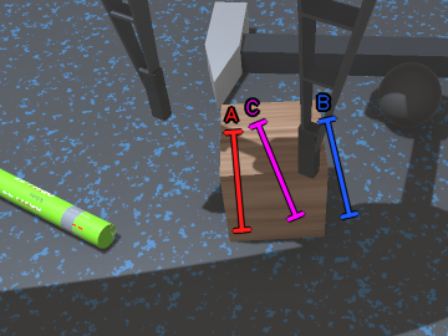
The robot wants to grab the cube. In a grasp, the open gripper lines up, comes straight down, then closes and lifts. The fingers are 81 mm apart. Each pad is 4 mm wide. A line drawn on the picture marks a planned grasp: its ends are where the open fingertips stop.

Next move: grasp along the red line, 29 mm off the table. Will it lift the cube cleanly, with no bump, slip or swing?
Yes.
